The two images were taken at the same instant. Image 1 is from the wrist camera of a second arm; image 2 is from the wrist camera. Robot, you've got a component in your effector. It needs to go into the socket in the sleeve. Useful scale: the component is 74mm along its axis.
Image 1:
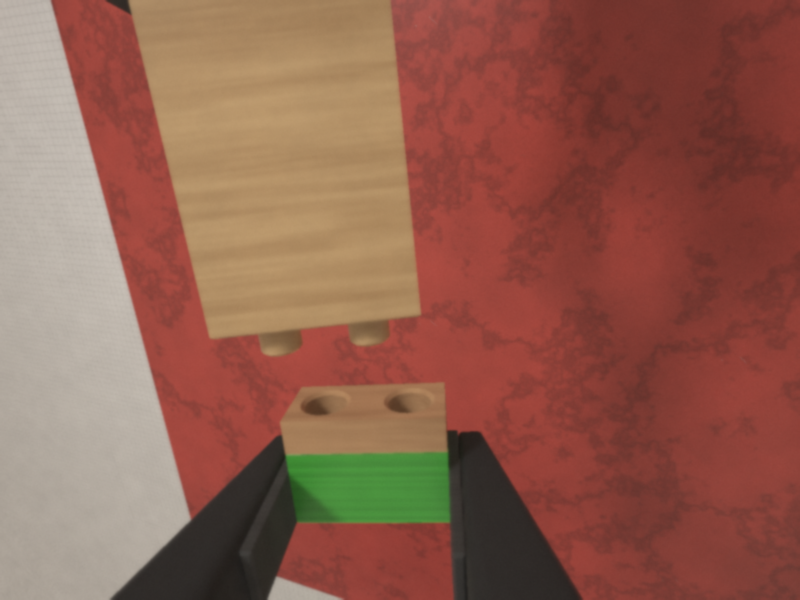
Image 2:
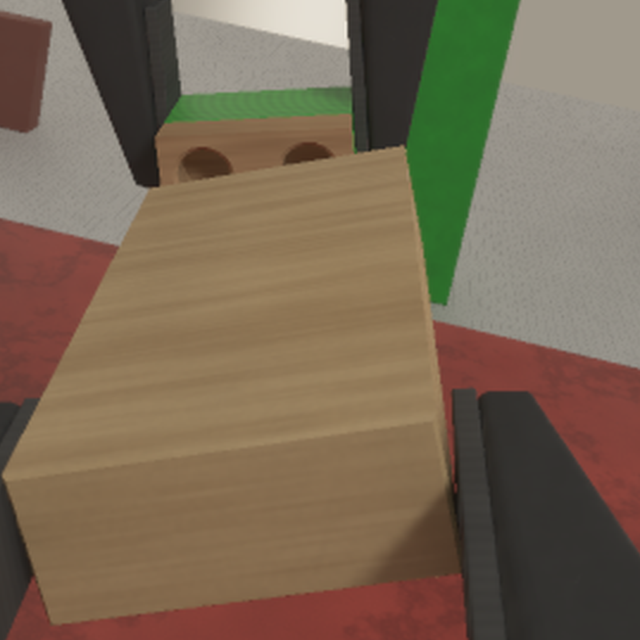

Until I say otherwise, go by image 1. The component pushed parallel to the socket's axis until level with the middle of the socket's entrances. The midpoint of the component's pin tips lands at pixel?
(334, 402)
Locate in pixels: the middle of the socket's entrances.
(367, 401)
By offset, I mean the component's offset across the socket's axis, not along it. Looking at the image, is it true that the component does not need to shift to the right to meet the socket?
No
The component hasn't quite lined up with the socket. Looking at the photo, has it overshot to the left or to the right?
It has overshot to the left.
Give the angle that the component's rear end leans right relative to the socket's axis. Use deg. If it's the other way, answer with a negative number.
-1.6
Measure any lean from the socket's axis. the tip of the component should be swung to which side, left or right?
left
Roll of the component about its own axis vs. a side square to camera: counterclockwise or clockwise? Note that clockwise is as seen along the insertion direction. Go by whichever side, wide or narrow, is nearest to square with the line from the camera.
clockwise
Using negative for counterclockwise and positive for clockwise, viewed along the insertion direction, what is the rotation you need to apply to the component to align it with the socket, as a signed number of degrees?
+6.7°
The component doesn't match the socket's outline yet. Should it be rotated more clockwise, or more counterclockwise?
It should be rotated more clockwise.
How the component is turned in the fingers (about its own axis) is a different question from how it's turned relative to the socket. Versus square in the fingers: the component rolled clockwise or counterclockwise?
counterclockwise
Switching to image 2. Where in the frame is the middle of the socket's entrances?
(255, 174)
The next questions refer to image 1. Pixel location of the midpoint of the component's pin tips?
(326, 344)
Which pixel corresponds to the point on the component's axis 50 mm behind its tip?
(281, 67)
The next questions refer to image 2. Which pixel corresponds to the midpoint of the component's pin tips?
(289, 200)
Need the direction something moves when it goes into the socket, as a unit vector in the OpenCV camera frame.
[0.07, -0.30, 0.95]
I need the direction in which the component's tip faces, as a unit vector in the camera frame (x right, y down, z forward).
[0.05, -0.29, 0.96]
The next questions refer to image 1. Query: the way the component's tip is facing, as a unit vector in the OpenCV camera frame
[0.10, 0.95, 0.28]
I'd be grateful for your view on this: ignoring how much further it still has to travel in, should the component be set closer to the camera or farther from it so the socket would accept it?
closer
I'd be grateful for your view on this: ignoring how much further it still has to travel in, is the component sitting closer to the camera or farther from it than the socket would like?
farther
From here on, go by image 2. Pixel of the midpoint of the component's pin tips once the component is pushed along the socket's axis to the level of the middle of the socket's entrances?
(296, 170)
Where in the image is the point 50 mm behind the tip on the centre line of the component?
(259, 376)
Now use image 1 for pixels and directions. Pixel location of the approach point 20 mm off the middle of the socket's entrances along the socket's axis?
(356, 308)
